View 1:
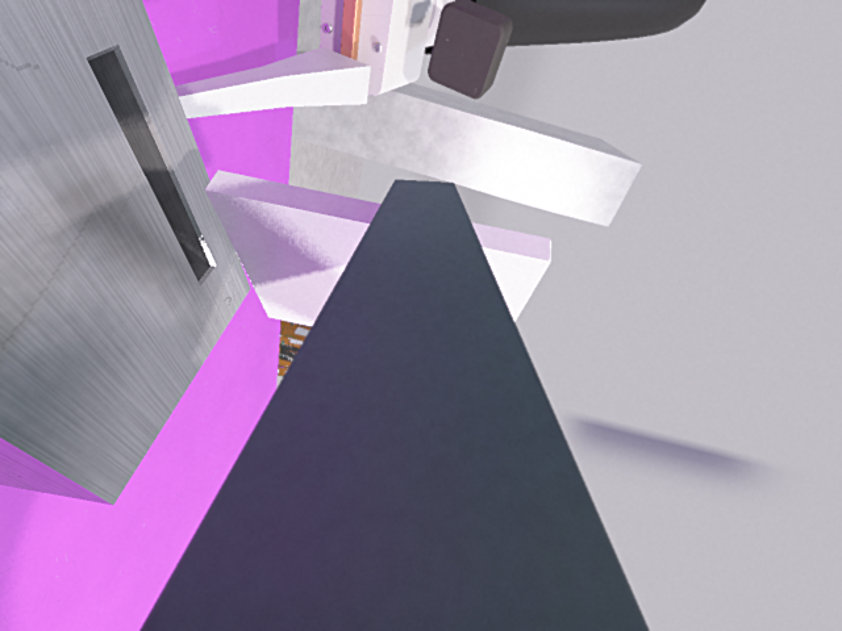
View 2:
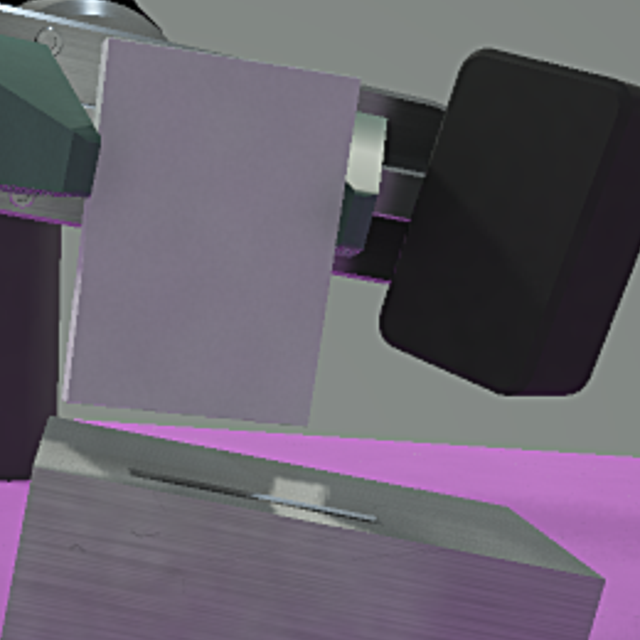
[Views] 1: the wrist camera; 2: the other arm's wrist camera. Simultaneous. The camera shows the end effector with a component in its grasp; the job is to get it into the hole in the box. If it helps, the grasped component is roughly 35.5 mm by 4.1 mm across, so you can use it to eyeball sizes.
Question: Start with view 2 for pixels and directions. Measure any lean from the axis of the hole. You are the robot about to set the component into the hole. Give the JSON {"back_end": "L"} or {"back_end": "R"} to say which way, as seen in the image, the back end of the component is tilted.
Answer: {"back_end": "L"}
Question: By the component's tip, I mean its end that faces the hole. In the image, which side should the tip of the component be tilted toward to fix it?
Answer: Left
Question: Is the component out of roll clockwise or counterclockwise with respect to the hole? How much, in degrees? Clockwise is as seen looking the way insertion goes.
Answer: Counterclockwise, 12°
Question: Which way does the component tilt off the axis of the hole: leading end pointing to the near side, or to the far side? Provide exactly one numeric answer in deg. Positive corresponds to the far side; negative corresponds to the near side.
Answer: -1
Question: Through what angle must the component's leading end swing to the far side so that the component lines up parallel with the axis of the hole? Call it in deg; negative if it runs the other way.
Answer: 1
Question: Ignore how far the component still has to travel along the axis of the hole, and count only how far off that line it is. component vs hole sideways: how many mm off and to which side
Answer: 12.3 mm, left
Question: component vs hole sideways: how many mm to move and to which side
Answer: 12.3 mm, right
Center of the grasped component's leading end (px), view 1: (247, 258)
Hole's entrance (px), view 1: (167, 188)
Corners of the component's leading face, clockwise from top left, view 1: (216, 169), (274, 301), (267, 316), (203, 189)
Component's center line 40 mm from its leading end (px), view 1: (467, 304)
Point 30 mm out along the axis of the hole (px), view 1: (352, 211)
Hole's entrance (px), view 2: (255, 496)
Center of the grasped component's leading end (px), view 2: (186, 413)
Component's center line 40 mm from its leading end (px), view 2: (225, 123)
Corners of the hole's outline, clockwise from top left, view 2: (132, 469), (373, 517), (380, 524), (132, 475)
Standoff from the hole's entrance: 9.8 mm
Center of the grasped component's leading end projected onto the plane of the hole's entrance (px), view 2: (171, 479)
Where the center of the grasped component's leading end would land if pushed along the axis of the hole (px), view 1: (195, 251)
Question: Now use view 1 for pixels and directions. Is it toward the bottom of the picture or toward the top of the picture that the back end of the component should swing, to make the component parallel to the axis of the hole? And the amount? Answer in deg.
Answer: Up, 4°
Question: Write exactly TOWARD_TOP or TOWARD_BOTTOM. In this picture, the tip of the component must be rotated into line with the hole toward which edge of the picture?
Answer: TOWARD_BOTTOM
